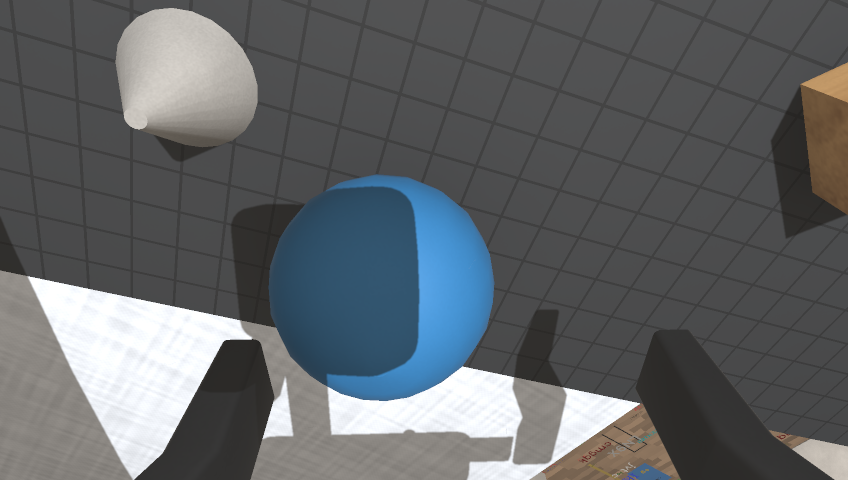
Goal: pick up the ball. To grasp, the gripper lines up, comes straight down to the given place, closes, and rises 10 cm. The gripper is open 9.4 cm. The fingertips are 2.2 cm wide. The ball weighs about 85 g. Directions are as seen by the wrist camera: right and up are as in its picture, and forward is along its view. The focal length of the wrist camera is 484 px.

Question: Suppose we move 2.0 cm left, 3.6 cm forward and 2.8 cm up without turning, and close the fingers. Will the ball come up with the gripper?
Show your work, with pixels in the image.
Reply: Open fingertips: (240, 255) and (531, 249)
Their height above the table: 1.6 cm
Way in: clear.
The fingers overlap it by 4.9 cm from their tips.
Width at the pads: 6.4 cm
Once gripped, the pads press on it head-on.
Weight: about 85 g
Center of mass: (383, 284), 0.1 cm horizontally from the middle of where it's gripped
The pads can hold that.
Answer: Yes
